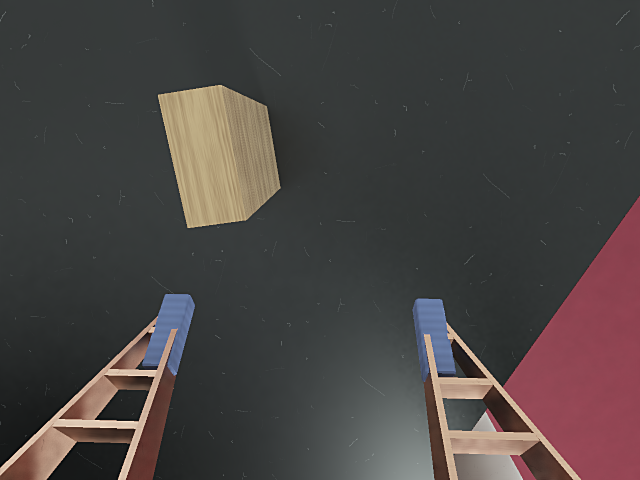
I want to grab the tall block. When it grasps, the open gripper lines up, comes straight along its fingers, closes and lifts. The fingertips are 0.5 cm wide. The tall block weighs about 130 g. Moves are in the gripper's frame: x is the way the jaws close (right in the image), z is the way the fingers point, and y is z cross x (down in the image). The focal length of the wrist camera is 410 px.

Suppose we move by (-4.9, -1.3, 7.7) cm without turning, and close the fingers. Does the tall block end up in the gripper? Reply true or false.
true

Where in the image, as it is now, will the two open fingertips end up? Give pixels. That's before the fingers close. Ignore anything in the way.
(117, 137) and (286, 138)

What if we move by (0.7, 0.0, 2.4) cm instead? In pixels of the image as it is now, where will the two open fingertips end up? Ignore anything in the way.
(225, 247) and (424, 250)

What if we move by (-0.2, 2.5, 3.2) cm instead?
(219, 269) and (390, 272)

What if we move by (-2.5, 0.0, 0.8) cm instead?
(131, 280) and (341, 284)

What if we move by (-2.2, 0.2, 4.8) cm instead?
(170, 204) and (348, 206)

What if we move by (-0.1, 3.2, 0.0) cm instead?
(209, 342) and (397, 346)

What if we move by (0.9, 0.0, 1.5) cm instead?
(226, 264) and (433, 268)

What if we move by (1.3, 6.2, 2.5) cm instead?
(260, 325) and (413, 329)

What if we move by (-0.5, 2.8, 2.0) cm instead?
(207, 295) and (384, 299)
